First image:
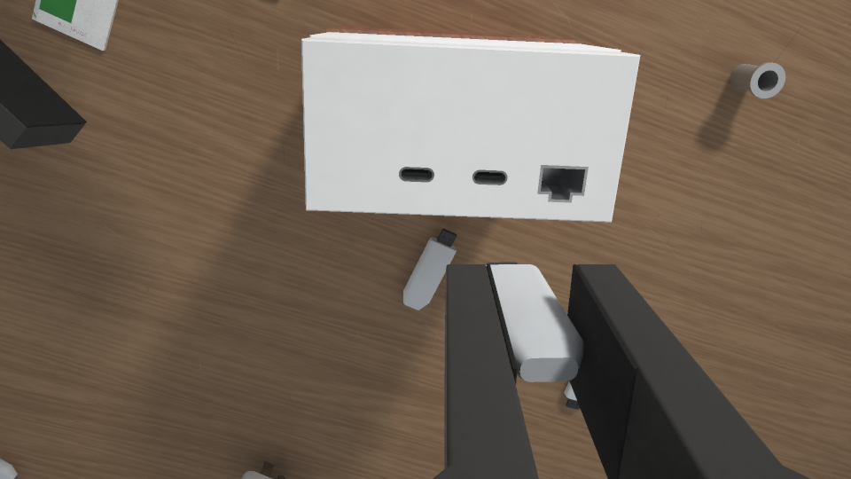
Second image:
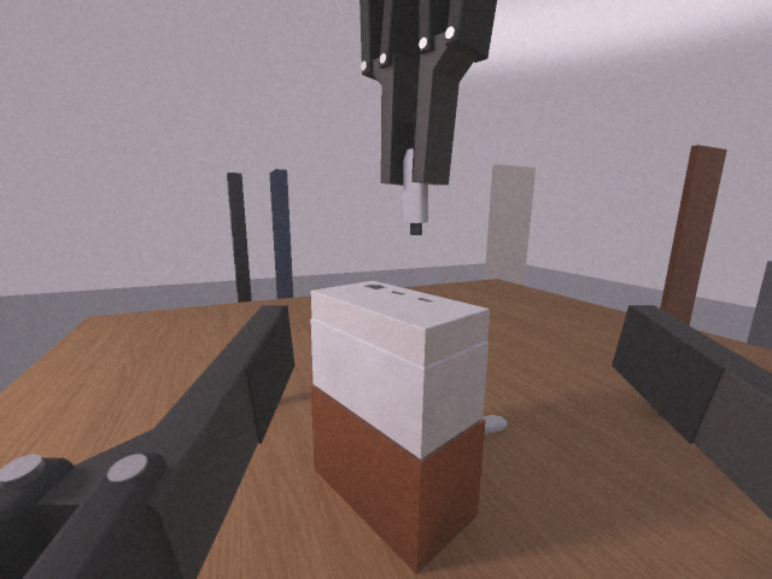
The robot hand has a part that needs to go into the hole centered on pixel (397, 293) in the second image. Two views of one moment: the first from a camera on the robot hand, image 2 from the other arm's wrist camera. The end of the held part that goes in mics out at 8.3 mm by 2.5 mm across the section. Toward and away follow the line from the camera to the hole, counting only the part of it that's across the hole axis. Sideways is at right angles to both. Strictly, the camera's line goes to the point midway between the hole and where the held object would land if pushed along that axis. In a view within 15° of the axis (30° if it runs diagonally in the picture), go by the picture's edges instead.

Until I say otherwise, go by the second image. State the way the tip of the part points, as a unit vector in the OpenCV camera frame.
[0.03, 0.97, 0.24]

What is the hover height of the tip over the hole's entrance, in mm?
32

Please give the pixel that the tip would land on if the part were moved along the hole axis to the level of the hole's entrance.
(414, 289)

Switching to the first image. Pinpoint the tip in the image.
(501, 266)

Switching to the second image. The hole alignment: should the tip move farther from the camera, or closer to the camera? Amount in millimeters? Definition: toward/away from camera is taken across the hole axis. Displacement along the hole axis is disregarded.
10 mm closer

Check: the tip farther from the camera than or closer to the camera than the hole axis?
farther

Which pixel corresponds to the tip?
(416, 235)

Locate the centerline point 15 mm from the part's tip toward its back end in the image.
(415, 208)

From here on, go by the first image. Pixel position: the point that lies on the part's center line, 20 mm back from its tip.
(518, 302)

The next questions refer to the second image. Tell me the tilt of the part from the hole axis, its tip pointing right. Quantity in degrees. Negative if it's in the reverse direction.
2

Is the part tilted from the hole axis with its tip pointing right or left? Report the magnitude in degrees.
2 degrees right

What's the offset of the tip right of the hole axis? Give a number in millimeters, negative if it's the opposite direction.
10

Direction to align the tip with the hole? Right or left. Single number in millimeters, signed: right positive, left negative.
-10

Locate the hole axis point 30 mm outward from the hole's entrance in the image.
(398, 239)

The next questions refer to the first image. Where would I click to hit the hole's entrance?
(489, 177)

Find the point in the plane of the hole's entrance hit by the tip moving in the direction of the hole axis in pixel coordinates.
(485, 222)

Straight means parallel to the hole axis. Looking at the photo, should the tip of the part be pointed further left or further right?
It should be pointed further right.
